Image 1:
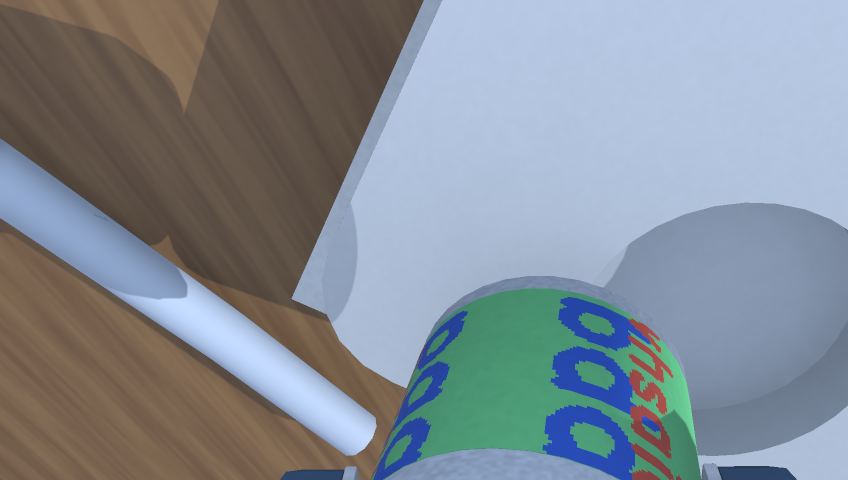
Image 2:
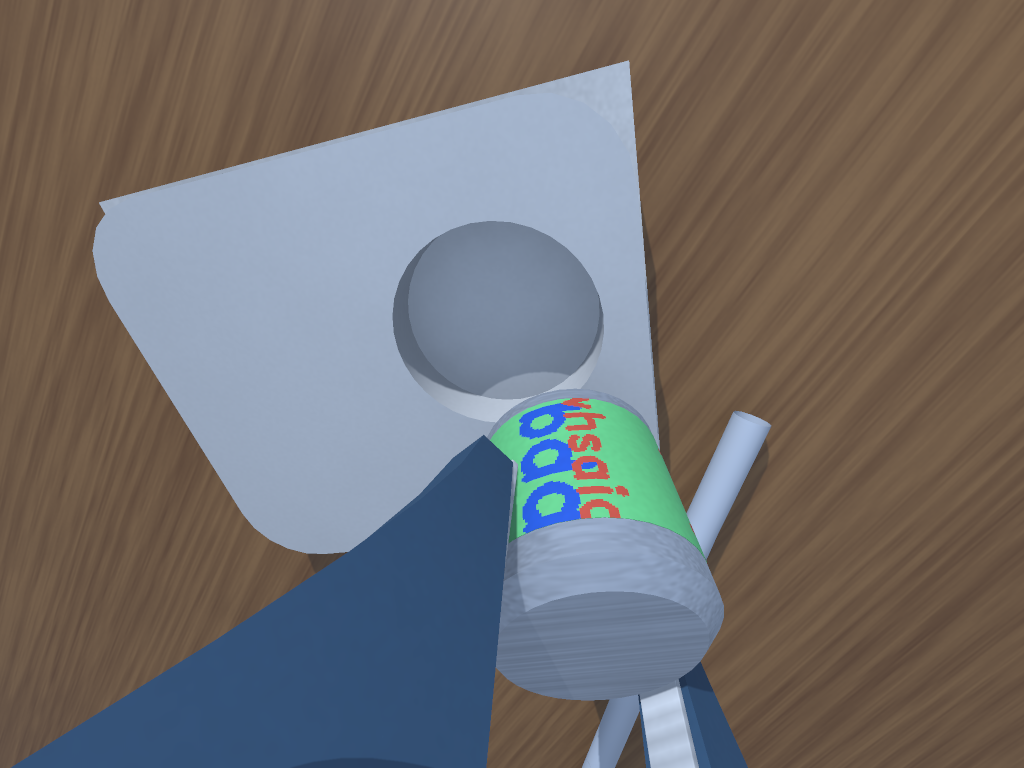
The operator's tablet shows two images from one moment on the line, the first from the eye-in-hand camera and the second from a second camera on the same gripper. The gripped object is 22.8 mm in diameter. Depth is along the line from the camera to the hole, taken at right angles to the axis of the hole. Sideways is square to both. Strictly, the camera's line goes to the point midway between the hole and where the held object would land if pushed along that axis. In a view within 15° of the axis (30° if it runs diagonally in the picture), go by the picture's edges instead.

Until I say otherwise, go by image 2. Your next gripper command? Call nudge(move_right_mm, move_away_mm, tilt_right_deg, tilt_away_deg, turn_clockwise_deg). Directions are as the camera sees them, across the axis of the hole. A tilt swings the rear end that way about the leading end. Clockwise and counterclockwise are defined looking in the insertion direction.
nudge(-11.4, -13.2, -6, -6, 0)

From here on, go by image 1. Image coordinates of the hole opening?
(727, 341)

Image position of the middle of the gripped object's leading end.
(549, 374)

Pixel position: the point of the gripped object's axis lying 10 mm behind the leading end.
(539, 455)

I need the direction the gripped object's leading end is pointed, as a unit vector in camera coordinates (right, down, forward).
[0.23, -0.46, 0.86]

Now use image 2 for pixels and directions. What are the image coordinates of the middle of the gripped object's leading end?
(566, 449)

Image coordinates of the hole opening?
(496, 332)

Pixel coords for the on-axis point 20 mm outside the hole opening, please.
(471, 404)

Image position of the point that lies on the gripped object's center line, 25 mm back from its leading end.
(596, 634)

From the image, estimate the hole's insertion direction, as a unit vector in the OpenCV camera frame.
[0.09, -0.46, 0.88]

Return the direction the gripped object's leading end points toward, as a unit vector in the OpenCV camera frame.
[-0.01, -0.55, 0.83]

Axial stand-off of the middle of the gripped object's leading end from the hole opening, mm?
7 mm

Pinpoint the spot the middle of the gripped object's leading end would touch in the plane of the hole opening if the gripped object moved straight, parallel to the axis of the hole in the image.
(565, 422)

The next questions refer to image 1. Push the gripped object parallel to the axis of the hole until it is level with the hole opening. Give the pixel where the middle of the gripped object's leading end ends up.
(544, 330)
